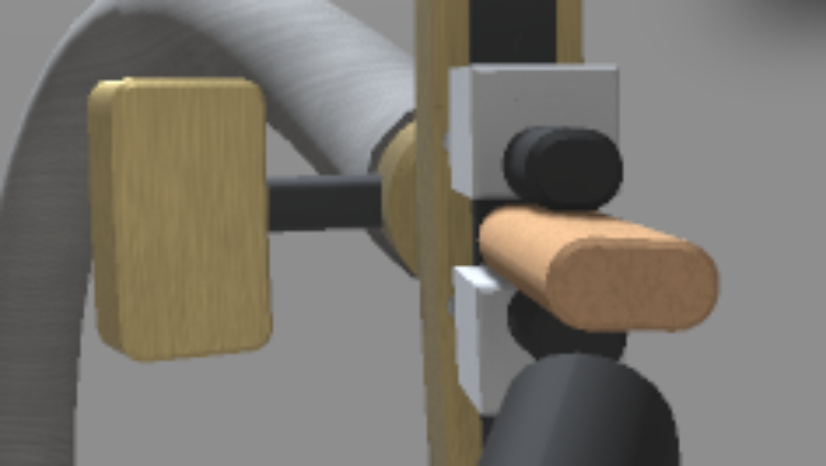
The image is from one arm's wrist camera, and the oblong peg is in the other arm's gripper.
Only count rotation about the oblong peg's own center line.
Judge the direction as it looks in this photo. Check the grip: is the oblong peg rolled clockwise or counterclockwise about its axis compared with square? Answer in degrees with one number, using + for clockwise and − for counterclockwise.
4.6

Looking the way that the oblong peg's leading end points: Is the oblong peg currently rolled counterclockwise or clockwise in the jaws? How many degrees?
counterclockwise, 4.6°

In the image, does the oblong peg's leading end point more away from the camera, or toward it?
toward
